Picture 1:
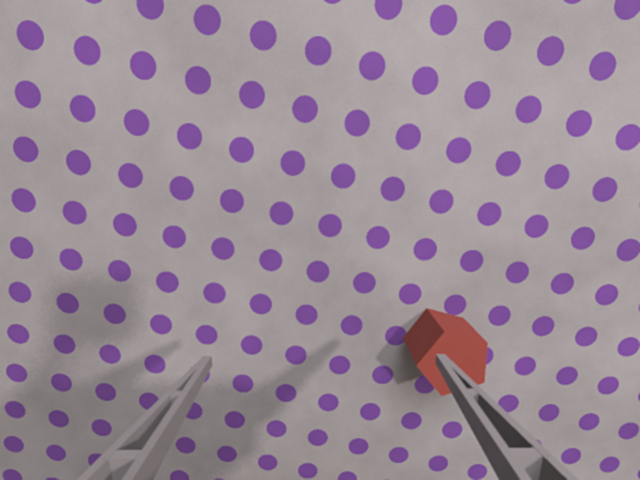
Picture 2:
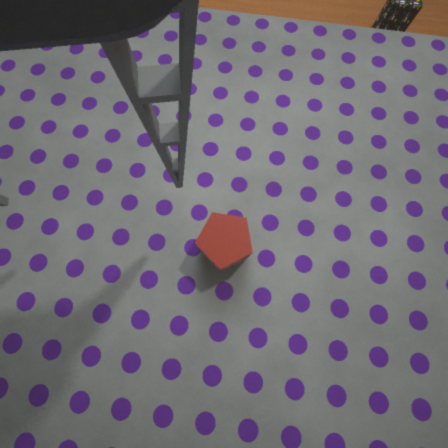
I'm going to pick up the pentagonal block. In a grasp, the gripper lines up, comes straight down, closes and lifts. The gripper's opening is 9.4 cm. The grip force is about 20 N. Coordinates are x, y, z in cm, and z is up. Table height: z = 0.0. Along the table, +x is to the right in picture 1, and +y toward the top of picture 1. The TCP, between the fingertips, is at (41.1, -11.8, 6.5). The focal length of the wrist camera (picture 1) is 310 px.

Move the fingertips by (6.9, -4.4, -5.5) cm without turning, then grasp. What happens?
It slips out as the fingers close.
